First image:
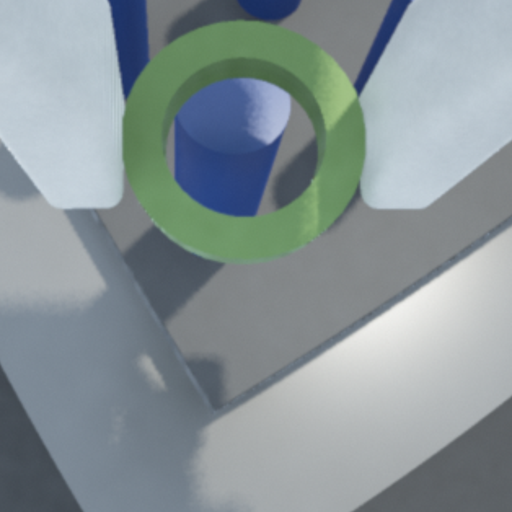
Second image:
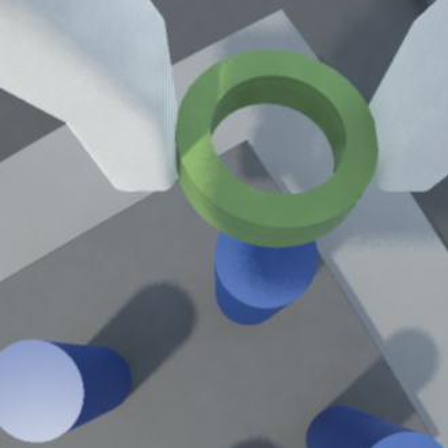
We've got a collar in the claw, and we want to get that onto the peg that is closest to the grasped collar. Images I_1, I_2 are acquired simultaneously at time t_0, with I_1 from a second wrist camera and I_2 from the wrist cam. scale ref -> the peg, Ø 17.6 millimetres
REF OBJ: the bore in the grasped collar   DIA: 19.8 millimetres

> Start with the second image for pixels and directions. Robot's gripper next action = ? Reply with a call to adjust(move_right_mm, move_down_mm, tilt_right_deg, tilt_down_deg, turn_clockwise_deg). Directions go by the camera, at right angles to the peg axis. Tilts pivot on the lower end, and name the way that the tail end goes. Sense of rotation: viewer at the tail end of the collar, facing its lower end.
adjust(-0.1, 13.4, -4, 10, 0)
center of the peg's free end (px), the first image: [232, 100]
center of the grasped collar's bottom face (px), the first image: [242, 150]
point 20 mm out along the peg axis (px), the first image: [244, 30]
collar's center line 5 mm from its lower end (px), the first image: [243, 141]
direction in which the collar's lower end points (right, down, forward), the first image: [0.06, 0.13, 0.99]
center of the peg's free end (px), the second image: [266, 256]
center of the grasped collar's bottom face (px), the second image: [271, 157]
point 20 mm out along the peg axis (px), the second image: [277, 232]
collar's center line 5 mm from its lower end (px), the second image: [276, 141]
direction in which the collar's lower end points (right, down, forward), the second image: [-0.06, 0.40, 0.91]
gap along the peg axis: 12.1 mm
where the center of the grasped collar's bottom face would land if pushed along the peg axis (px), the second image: [265, 179]
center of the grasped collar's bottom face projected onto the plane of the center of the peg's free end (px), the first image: [235, 183]
